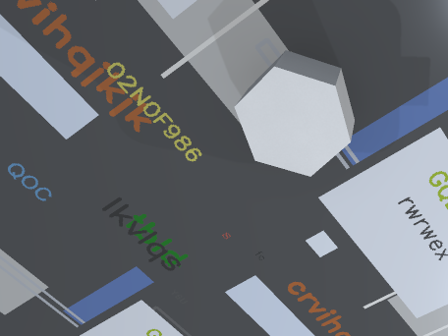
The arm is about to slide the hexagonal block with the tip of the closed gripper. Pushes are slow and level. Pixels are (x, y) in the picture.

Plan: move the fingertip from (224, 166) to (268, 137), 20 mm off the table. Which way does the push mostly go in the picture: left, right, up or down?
right

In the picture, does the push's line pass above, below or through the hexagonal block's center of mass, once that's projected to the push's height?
Through it

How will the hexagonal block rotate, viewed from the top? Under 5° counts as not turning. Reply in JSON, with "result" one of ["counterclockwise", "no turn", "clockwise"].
{"result": "no turn"}
